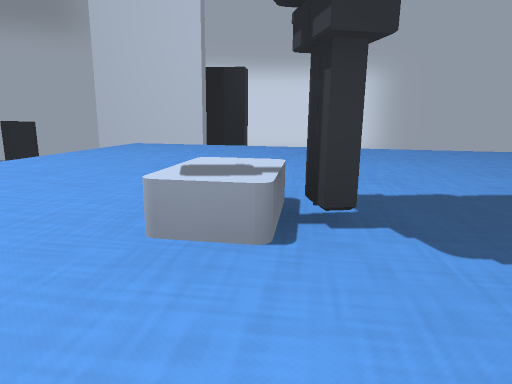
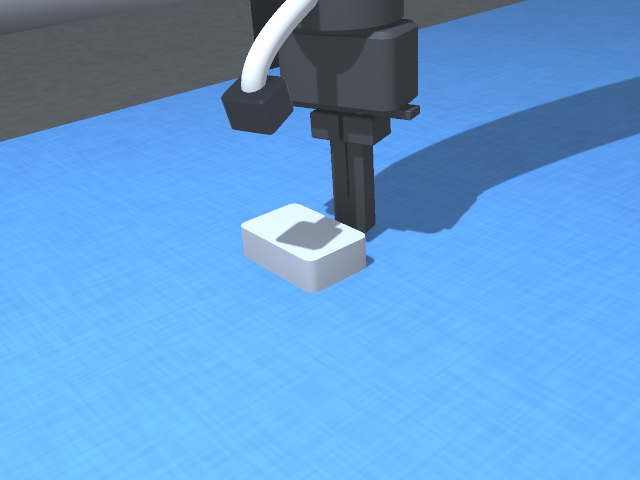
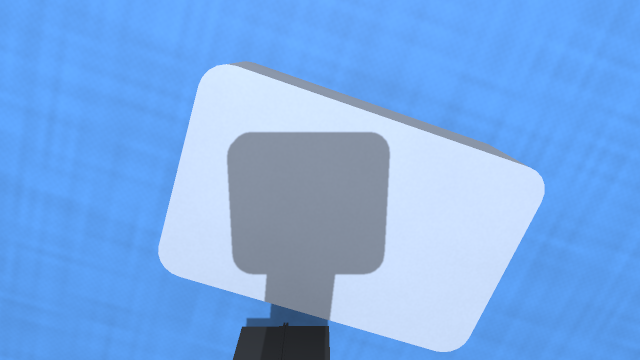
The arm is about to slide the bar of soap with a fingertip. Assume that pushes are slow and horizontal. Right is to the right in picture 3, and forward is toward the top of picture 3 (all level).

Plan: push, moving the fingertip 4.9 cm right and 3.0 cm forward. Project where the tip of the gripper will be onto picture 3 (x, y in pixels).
(461, 251)

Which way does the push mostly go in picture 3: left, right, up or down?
right

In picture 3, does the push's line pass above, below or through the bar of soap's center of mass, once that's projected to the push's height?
Below it

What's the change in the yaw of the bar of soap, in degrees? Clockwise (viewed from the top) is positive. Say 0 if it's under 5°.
-33
